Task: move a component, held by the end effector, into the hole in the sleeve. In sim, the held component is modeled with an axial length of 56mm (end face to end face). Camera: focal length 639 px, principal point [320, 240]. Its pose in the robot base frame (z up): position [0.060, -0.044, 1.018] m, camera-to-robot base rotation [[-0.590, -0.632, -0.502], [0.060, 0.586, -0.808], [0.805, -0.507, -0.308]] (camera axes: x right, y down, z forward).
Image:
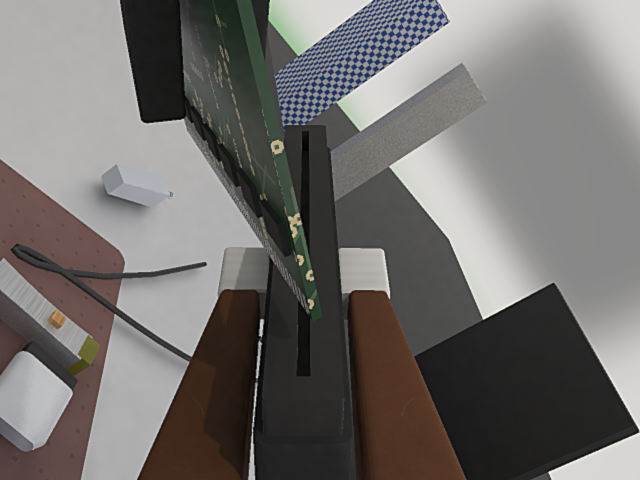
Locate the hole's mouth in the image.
[304, 214]
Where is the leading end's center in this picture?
[234, 196]
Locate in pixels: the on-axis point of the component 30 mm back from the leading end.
[195, 55]
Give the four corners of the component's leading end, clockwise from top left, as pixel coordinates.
[189, 134], [194, 132], [316, 309], [306, 313]
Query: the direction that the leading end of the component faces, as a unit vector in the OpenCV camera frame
[0.18, 0.84, 0.51]
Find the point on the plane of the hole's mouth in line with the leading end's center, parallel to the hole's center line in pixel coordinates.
[235, 210]
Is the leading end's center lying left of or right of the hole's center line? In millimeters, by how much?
left, 14.7 mm
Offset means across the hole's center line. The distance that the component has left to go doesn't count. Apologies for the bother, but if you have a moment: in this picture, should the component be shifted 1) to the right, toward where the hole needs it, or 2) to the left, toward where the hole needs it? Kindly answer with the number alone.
1
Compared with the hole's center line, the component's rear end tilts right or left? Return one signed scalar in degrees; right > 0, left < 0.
-11
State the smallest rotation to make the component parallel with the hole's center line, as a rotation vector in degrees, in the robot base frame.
[-1, -11, -1]
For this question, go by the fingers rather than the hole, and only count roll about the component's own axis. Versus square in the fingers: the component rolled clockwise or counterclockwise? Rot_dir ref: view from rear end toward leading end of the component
counterclockwise
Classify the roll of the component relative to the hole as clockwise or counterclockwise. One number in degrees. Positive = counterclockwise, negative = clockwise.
+20
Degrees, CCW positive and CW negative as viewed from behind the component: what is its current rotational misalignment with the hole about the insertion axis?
20°
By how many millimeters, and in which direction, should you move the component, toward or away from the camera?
2.8 mm toward the camera
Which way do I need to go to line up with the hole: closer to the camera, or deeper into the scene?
Closer to the camera.
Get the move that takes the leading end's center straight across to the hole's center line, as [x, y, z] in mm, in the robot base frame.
[-8.8, 2.5, 11.8]
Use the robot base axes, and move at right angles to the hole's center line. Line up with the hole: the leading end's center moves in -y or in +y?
+y
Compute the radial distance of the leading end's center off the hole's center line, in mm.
14.9 mm
